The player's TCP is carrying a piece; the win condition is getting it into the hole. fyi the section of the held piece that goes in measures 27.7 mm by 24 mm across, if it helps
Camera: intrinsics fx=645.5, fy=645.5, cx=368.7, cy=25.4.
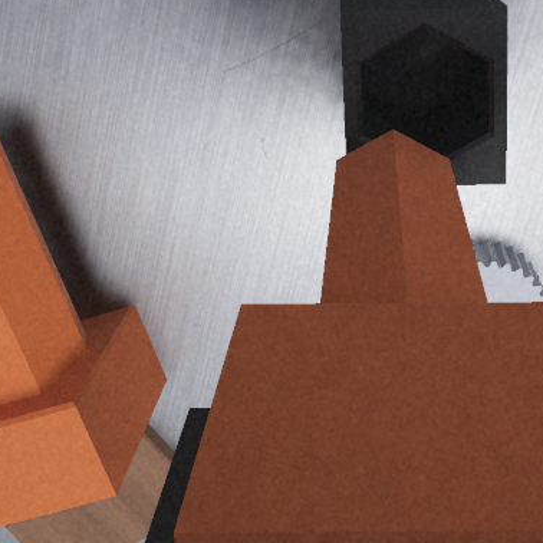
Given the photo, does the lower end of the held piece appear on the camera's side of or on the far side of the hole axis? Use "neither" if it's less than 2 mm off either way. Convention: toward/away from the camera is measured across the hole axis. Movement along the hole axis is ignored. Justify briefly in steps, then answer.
Tip at (392, 186), hole at (425, 100)
Gap along the axis ≈ 2.2 mm
Pushed straight in, it lands at (392, 182)
Its miss has a component of 77.1 px away from the camera
Scale that way ≈ 4.36 px/mm
Offset = 77.1 / 4.36 = 17.7 mm
Answer: Far side
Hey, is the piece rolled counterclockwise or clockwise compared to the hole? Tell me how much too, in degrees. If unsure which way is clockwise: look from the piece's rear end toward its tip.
Clockwise, 1 degree
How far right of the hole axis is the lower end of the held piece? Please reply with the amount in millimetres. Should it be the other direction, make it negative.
-9.4
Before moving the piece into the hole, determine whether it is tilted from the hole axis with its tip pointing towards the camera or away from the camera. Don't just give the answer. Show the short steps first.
Tip at (392, 186)
50 mm back along its center line: (404, 357)
If it were straight, that would be at (401, 340)
The difference has a component of 17.5 px away from the camera
At about 6.3 px/mm, that's 17.5 / 6.3 = 2.8 mm
Its rear end leans asin(2.8 / 50) = 3° that way, so its tip points towards the camera
Answer: Towards
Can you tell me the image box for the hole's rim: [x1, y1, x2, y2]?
[360, 32, 489, 165]
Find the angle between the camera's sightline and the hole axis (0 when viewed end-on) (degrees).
18 degrees
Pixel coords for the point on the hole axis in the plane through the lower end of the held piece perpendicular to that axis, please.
(426, 103)
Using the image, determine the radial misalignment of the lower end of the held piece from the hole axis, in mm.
20.0 mm
